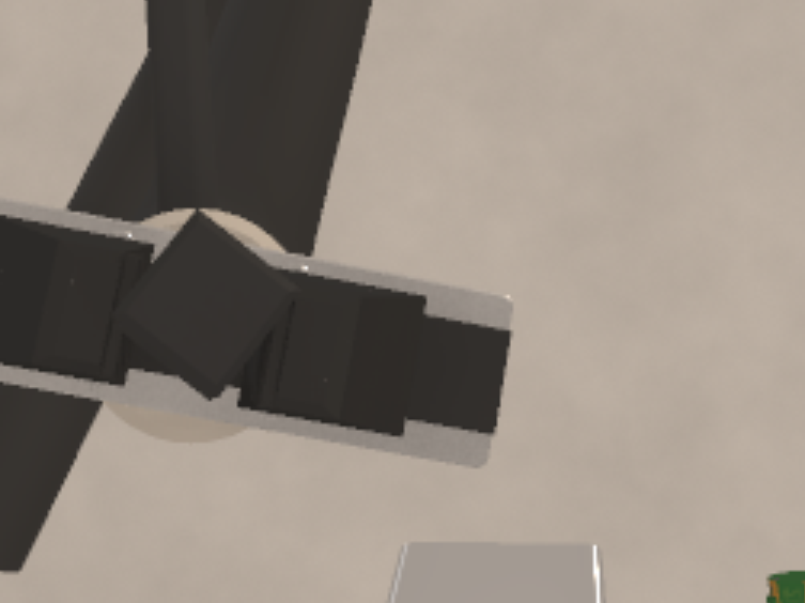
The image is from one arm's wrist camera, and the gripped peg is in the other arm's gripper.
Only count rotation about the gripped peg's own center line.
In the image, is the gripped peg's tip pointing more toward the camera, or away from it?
Toward
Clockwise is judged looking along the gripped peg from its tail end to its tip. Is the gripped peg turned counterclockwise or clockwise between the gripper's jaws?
Counterclockwise
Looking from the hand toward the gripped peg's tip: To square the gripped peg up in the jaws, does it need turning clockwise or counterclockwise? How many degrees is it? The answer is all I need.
Clockwise, 27°
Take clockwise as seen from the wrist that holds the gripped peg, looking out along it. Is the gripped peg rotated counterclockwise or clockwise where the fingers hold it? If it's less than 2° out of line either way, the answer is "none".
Counterclockwise
